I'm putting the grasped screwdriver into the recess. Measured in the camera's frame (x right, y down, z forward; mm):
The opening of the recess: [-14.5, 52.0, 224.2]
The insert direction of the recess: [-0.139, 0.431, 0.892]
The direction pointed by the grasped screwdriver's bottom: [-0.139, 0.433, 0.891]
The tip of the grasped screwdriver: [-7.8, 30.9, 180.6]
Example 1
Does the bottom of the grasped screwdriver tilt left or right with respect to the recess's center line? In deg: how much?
0°

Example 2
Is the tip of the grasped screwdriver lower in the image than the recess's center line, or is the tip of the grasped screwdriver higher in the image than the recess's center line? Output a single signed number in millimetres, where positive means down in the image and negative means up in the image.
0.0

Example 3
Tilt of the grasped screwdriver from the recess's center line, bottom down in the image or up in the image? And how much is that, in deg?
0°
